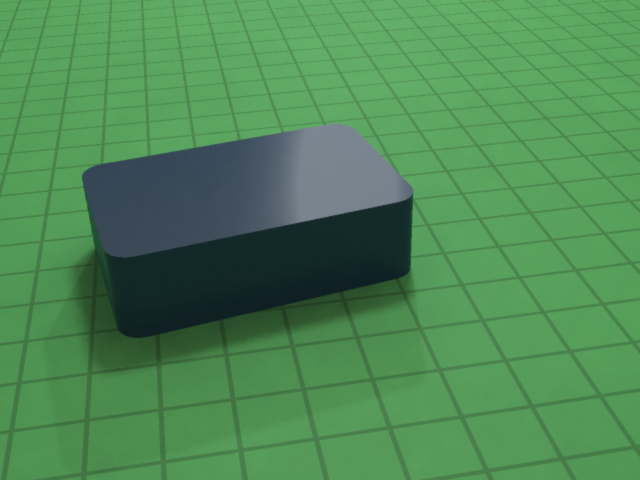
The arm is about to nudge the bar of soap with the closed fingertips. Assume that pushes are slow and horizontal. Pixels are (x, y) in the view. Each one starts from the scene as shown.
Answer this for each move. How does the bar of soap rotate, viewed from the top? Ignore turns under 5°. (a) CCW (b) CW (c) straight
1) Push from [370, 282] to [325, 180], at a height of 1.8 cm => a
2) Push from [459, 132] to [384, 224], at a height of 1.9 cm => b
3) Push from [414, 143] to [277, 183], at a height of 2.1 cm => c
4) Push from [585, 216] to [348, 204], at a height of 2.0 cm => c
